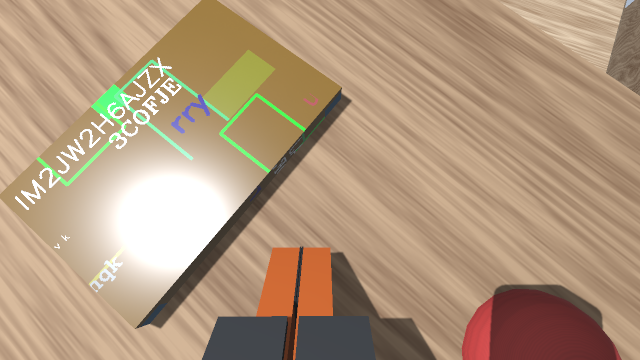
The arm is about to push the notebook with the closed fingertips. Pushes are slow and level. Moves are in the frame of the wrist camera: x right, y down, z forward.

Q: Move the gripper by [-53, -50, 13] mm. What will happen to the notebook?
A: It slides along with almost no turn.
